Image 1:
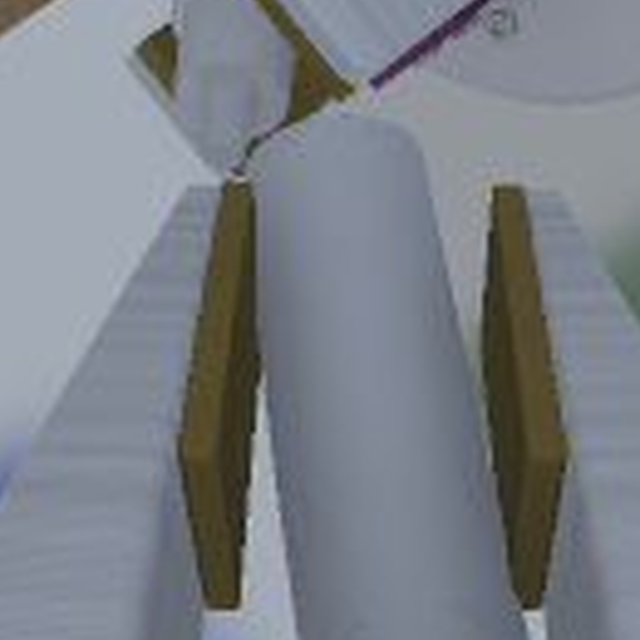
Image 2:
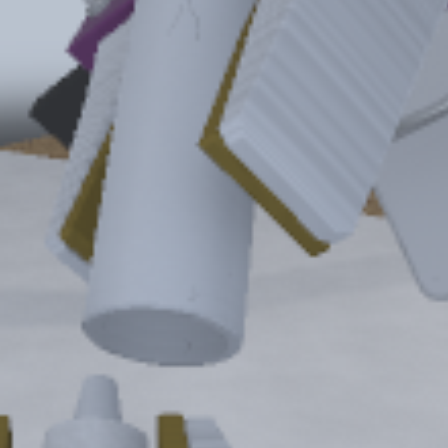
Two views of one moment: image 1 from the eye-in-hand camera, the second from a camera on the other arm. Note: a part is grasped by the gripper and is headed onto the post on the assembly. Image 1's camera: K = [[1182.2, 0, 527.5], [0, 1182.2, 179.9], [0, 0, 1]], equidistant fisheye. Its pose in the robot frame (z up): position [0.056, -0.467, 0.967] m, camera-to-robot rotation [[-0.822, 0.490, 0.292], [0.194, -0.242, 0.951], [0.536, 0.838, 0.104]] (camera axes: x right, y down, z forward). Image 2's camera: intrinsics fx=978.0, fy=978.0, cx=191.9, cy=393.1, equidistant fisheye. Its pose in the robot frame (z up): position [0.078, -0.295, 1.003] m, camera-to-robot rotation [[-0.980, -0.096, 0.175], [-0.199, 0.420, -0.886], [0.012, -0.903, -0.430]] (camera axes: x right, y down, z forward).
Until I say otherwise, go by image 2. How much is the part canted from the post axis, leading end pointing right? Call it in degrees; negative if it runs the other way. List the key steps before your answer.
Leading end at [161, 339]
30 mm back along its center line: [193, 80]
If it were straight, that would be at [171, 101]
The difference has a component of 20.1 px right
At about 9.21 px/mm, that's 20.1 / 9.21 = 2.2 mm
Its back end leans asin(2.2 / 30) = 4° that way, so its leading end points left
=> -4
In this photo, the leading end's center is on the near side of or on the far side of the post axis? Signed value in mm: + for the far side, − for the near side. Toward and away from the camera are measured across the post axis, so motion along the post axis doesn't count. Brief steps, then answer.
Image 2: leading end at [161, 339], post at [100, 382]
Image 1: leading end at [333, 171], post at [223, 156]
Let g be the gap along the axis, d the offset away from image 2's camera, and s the offset to the right in image 2
s ≈ 5.8 mm
In image 2 it looks 4.4 mm out along the axis: 0.9 g - 0.44 d + 0.01 s = 4.4
In image 1 it looks 9.2 mm across the axis (right is positive): -0.86 d + 0.5 s = 9.2
Solving: g = 1.2 mm, d = -7.3 mm
=> -7.3
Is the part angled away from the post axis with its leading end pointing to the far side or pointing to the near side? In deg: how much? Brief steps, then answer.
Leading end at [161, 339]
30 mm back along its center line: [193, 80]
If it were straight, that would be at [171, 101]
The difference has a component of 24.9 px to the near side
At about 6.23 px/mm, that's 24.9 / 6.23 = 4.0 mm
Its back end leans asin(4.0 / 30) = 8° that way, so its leading end points to the far side
=> Far side, 8°
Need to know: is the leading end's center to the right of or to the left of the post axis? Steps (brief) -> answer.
Leading end at [161, 339], post at [100, 382]
Gap along the axis ≈ 1.3 mm
Pushed straight on, it lands at [161, 351]
Its miss has a component of 59.7 px right
Scale that way ≈ 10.37 px/mm
Offset = 59.7 / 10.37 = 5.8 mm
=> Right
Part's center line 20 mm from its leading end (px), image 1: [367, 386]
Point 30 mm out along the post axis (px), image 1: [192, 490]
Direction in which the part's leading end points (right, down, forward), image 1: [-0.21, -0.79, 0.57]
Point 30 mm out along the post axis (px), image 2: [117, 149]
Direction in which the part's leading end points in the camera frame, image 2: [-0.10, 0.95, -0.31]
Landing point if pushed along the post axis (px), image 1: [333, 159]
